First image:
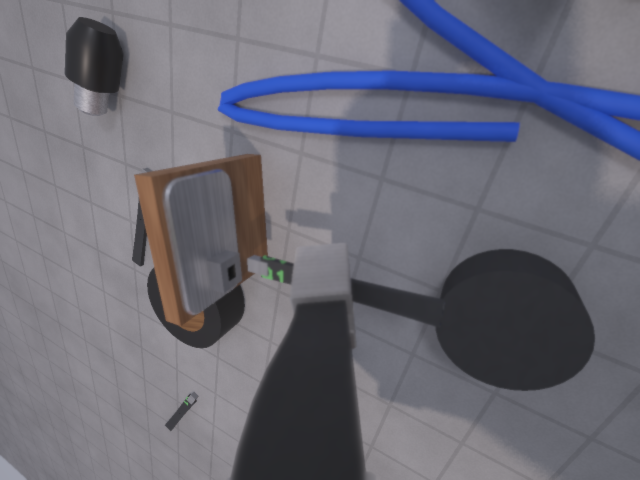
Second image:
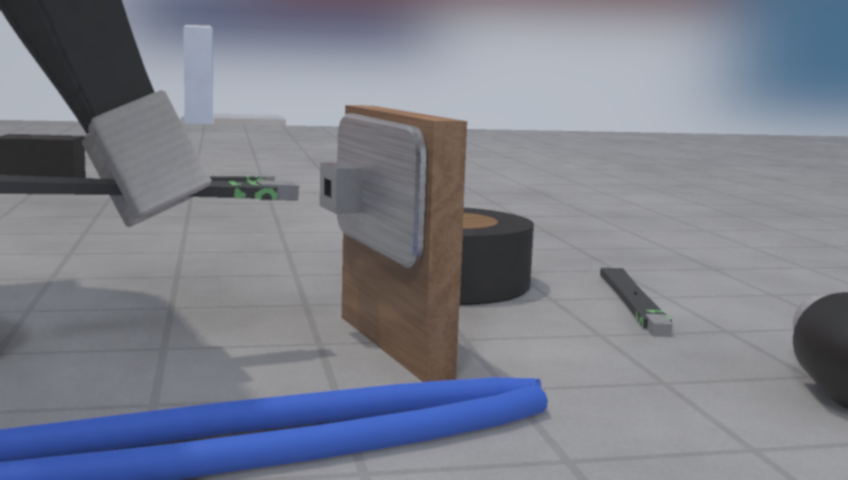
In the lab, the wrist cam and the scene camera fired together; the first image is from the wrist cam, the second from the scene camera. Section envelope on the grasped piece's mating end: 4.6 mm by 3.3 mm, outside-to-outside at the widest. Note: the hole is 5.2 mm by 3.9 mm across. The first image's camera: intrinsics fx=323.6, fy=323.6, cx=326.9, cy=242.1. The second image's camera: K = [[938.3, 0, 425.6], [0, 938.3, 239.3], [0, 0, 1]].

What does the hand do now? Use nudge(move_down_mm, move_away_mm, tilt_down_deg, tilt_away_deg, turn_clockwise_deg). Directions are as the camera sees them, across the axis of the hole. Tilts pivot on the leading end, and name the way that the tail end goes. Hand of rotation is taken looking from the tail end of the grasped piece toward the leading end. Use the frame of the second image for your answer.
nudge(-0.5, 5.8, 3, 0, -3)
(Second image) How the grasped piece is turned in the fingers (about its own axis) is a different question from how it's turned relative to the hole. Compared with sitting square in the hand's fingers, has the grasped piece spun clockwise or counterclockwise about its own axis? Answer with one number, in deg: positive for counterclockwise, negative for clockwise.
-19
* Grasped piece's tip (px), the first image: (250, 263)
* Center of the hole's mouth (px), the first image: (231, 272)
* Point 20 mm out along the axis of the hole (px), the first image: (280, 285)
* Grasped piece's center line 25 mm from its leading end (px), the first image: (317, 280)
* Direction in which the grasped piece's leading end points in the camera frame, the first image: [-0.89, -0.18, 0.42]
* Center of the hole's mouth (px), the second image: (327, 187)
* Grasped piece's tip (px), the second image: (295, 191)
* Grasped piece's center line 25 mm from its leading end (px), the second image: (173, 188)
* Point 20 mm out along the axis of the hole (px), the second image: (236, 190)
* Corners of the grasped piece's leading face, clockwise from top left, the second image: (293, 181), (299, 185), (298, 200), (292, 196)
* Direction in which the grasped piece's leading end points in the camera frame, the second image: [0.91, 0.00, 0.42]
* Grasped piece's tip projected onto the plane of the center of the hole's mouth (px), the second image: (336, 190)
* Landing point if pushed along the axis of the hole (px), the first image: (229, 258)
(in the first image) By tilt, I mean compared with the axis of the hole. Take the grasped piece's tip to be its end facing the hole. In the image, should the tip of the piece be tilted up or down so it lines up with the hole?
down
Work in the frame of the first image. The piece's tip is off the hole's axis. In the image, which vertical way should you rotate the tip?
Down
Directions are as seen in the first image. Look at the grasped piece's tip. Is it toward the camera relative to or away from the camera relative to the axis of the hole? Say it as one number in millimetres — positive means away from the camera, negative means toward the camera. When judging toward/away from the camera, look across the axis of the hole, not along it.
-3.4
